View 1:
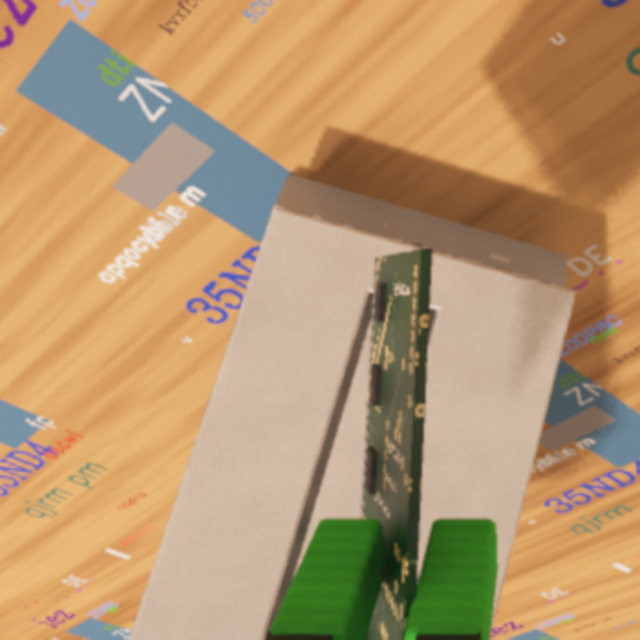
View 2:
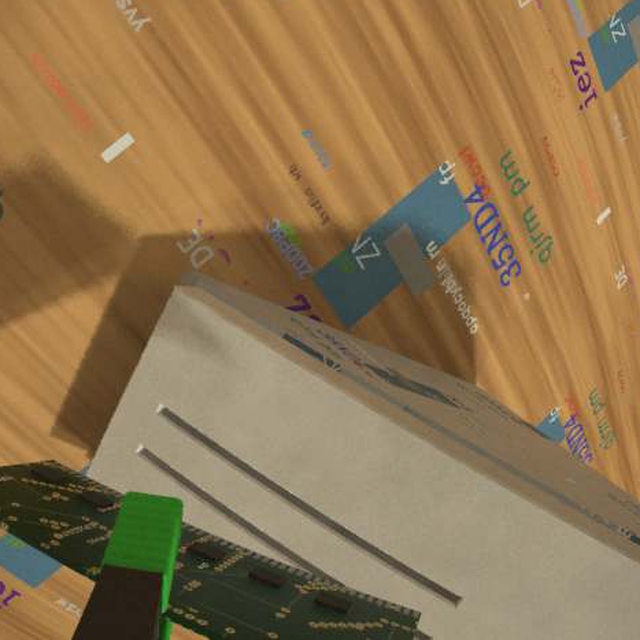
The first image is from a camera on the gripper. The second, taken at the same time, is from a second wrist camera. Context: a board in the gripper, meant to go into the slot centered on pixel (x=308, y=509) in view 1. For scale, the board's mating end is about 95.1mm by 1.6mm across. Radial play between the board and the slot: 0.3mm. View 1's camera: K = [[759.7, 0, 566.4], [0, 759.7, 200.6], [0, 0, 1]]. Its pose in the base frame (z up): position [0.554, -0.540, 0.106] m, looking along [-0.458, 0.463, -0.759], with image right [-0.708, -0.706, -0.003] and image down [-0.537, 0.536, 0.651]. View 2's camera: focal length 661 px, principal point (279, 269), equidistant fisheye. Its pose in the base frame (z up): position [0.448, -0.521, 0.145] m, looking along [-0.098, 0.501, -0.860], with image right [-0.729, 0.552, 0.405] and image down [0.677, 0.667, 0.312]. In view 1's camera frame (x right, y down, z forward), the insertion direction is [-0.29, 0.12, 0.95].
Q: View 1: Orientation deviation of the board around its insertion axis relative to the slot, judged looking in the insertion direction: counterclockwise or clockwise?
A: counterclockwise
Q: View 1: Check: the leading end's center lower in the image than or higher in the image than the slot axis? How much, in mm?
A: Higher, 5.3 mm
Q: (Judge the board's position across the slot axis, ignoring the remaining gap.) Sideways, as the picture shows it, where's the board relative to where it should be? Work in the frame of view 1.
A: Too far right
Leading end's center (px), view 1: (364, 519)
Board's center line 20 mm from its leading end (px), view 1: (382, 555)
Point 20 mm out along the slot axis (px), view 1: (305, 537)
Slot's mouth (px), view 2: (276, 546)
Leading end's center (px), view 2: (217, 539)
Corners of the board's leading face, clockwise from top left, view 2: (61, 463), (410, 608), (408, 615), (59, 469)
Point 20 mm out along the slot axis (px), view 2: (246, 571)
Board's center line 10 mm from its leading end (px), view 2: (199, 549)
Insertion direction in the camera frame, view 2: [0.35, 0.07, 0.94]
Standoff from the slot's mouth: 30.6 mm
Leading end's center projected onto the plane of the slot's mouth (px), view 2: (267, 505)
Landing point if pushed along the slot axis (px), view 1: (360, 480)
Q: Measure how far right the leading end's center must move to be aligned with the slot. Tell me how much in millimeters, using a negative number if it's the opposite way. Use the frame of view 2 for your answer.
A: +2.5
